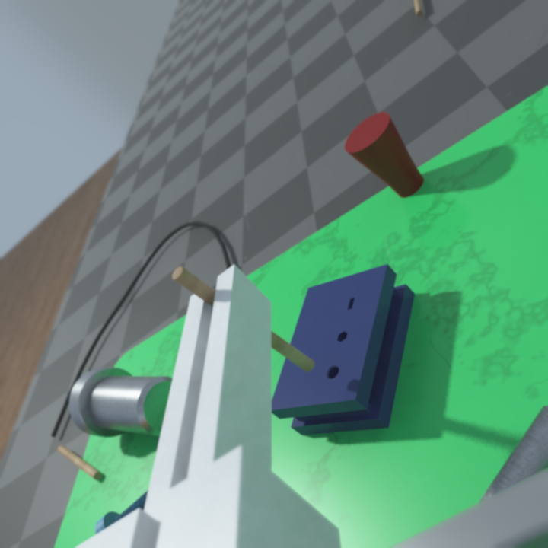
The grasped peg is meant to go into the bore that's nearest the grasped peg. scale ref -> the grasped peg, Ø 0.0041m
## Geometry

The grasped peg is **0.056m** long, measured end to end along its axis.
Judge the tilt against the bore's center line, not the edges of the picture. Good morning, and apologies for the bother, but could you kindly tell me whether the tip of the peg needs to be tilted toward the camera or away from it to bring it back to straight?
Toward
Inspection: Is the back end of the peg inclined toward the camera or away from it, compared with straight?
The back end is inclined 6.7° toward the camera.
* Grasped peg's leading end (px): (309, 366)
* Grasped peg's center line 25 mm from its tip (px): (257, 329)
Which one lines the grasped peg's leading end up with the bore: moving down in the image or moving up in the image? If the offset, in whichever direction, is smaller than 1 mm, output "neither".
Up
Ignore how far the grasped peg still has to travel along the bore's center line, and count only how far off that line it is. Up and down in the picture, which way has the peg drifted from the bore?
Down
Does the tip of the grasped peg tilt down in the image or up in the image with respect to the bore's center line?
Up
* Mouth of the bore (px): (332, 371)
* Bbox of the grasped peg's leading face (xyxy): [304, 360, 314, 372]
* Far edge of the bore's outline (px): (329, 369)
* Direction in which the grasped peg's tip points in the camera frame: [0.63, 0.51, 0.58]
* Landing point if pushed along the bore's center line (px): (328, 381)
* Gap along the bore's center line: 9.5 mm
